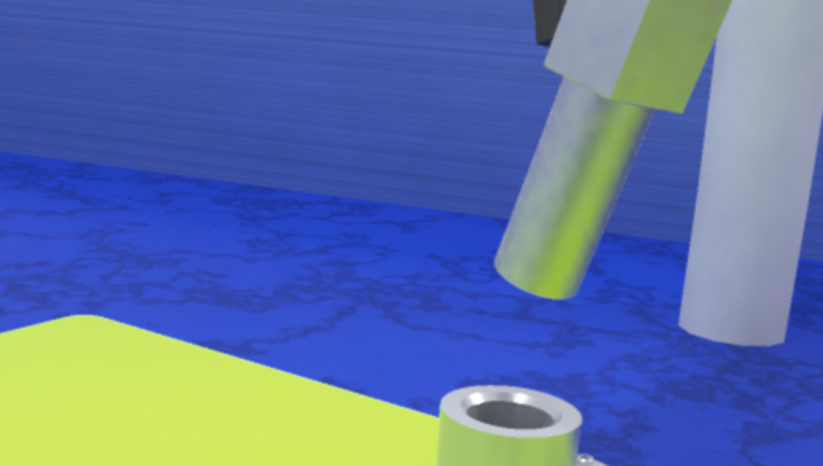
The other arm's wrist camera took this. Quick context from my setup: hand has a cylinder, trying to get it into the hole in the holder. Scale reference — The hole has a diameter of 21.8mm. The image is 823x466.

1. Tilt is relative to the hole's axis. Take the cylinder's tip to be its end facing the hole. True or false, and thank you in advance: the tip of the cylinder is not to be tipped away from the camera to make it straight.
True

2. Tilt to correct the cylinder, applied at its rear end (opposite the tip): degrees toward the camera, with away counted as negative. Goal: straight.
-12.3°

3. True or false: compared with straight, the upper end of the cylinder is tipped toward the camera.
True

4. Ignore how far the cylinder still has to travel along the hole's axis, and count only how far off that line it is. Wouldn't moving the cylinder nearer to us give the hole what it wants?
No

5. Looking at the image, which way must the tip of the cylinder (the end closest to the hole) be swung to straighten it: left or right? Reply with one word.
right

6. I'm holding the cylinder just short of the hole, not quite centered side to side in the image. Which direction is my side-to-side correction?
Leftward.
